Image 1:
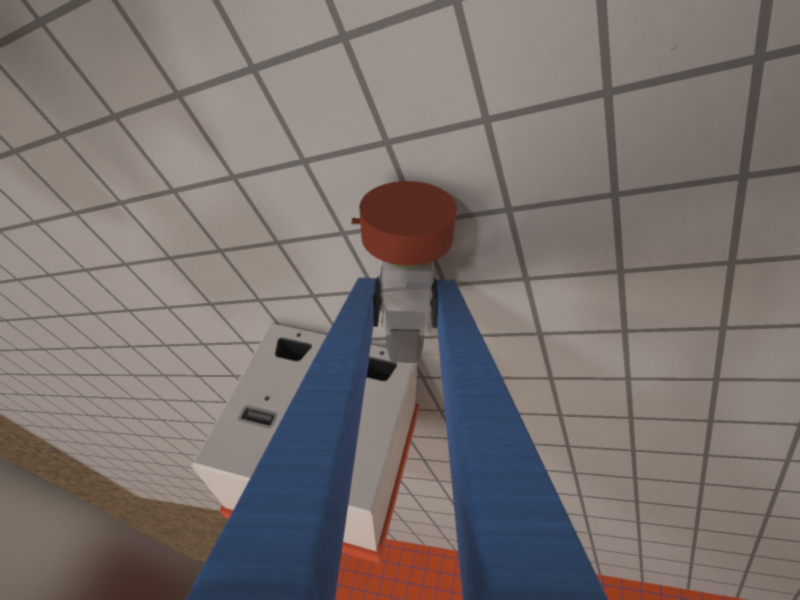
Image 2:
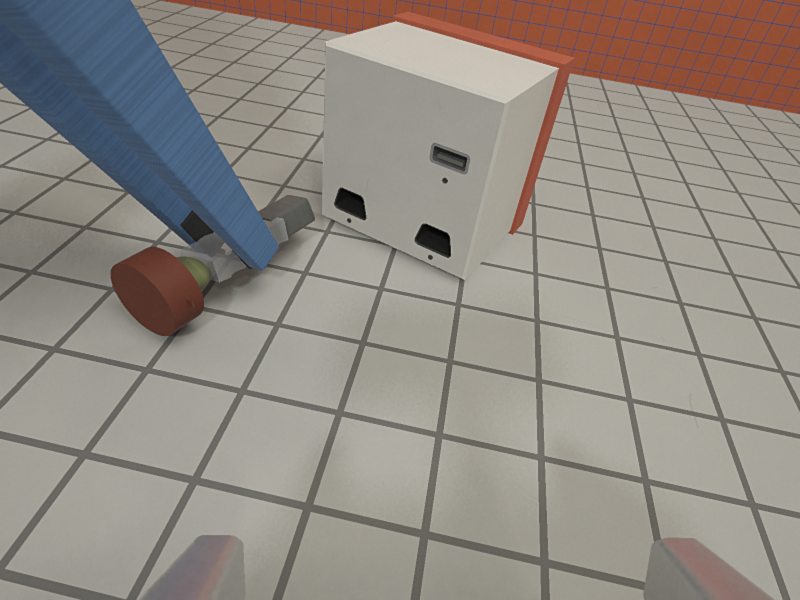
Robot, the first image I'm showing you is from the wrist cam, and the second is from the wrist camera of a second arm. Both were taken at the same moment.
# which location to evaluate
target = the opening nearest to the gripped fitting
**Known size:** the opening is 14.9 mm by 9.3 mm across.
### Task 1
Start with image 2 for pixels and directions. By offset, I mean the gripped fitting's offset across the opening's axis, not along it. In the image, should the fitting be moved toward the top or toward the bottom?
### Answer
Bottom
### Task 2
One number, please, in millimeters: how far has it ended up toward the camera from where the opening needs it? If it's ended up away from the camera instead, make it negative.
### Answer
-8.0 mm
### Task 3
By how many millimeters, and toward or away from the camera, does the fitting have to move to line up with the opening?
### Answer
8.0 mm toward the camera.
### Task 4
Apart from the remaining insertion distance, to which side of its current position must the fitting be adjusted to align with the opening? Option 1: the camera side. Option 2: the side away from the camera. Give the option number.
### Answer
1
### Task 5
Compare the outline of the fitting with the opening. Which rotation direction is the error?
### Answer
Counterclockwise
